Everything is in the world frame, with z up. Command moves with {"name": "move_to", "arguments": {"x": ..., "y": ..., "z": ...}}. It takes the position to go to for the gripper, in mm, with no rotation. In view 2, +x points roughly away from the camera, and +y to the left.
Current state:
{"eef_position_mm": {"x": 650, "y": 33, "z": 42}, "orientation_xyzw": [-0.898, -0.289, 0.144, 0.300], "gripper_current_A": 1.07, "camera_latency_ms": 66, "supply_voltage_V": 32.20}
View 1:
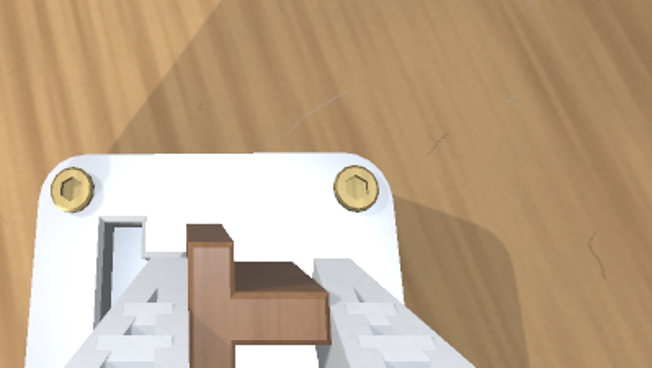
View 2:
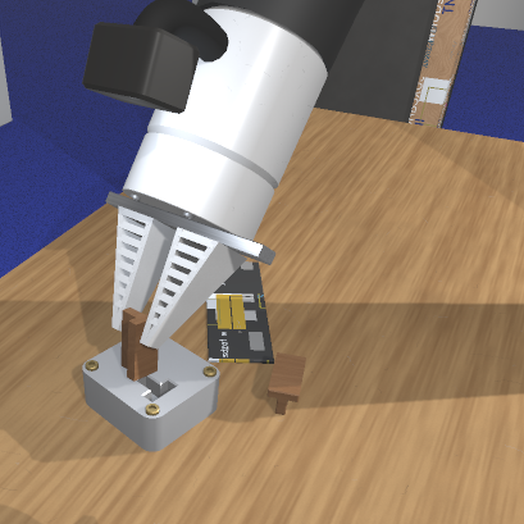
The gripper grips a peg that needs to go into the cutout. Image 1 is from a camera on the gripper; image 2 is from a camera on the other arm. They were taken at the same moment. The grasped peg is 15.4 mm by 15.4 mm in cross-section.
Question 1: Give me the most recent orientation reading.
[-0.898, -0.289, 0.144, 0.300]
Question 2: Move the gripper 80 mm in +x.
{"name": "move_to", "arguments": {"x": 730, "y": 33, "z": 42}}
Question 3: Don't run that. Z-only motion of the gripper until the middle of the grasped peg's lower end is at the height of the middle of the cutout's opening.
{"name": "move_to", "arguments": {"x": 650, "y": 33, "z": 41}}
